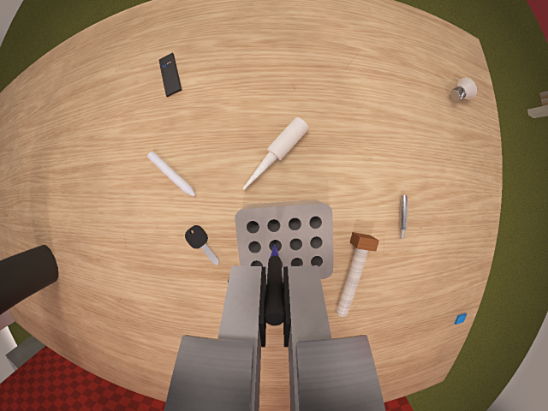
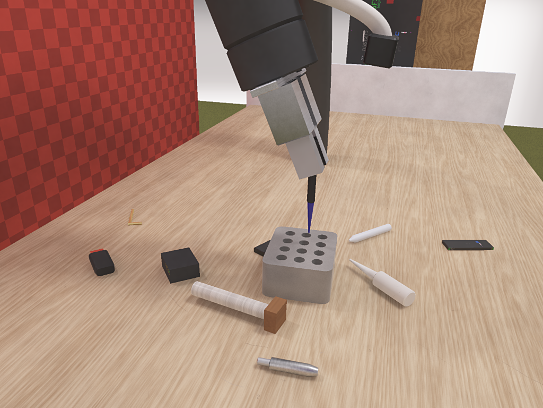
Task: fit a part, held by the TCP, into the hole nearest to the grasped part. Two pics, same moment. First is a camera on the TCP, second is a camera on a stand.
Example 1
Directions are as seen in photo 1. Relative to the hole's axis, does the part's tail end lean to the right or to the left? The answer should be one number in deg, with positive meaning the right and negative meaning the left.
0.0
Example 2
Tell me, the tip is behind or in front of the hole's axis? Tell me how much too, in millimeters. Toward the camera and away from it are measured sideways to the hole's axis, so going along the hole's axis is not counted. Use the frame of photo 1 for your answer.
In front, 4.2 mm
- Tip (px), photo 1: (274, 245)
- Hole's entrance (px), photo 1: (275, 245)
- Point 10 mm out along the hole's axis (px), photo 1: (275, 249)
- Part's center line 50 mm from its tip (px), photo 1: (274, 270)
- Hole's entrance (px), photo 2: (304, 242)
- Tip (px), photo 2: (308, 232)
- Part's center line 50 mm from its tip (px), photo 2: (311, 187)
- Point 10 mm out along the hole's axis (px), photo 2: (304, 234)
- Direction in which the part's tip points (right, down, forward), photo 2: [-0.02, 0.91, 0.40]
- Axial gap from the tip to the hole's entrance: 12.1 mm
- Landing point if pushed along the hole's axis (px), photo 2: (308, 243)
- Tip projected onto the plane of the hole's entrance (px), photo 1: (274, 241)
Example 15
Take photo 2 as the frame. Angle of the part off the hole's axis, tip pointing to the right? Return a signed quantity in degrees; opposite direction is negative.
0.0
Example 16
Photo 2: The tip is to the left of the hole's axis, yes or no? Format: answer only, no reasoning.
No
